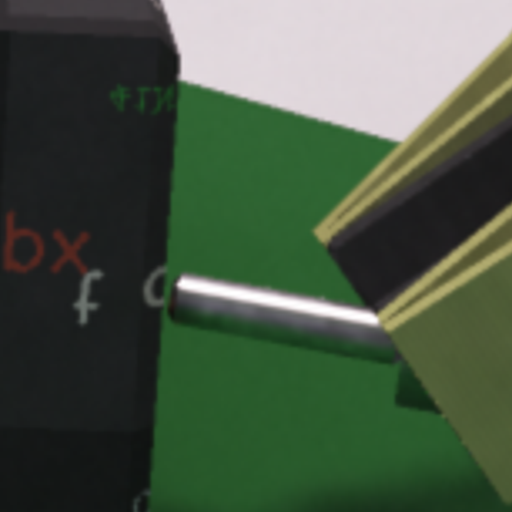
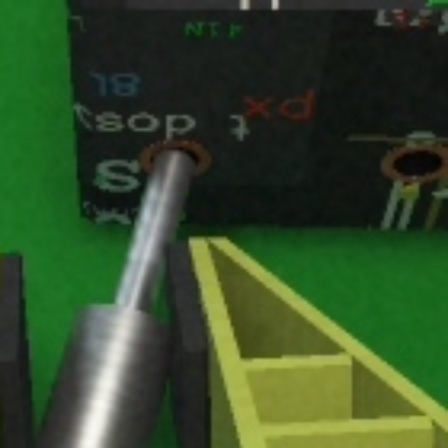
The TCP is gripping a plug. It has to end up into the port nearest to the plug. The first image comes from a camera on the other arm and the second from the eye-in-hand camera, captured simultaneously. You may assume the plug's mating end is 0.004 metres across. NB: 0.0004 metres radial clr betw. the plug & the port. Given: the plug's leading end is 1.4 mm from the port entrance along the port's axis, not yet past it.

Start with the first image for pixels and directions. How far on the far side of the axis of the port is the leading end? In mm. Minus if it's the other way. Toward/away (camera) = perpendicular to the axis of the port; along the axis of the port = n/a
-1

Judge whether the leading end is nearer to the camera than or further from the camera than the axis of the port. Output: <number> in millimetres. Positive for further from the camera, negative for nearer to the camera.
-1

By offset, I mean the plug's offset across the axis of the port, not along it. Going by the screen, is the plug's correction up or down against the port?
The correction is down on the screen.

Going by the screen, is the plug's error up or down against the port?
The error is up on the screen.

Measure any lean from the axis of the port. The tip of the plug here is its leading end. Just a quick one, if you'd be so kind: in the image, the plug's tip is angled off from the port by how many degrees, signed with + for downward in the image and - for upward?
-8°

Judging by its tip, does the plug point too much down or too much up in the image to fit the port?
up

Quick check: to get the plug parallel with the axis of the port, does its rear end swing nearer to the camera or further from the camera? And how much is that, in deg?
11° further

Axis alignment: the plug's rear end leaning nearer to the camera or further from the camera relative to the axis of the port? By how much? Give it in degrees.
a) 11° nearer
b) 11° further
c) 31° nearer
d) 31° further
a
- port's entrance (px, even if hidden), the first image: (151, 331)
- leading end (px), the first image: (171, 297)
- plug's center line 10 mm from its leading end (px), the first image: (300, 321)
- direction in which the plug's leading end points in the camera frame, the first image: [-0.96, -0.17, 0.21]
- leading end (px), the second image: (176, 156)
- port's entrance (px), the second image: (175, 159)
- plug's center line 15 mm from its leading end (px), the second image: (135, 298)
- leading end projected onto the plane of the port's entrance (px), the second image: (176, 144)
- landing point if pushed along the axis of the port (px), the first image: (153, 296)
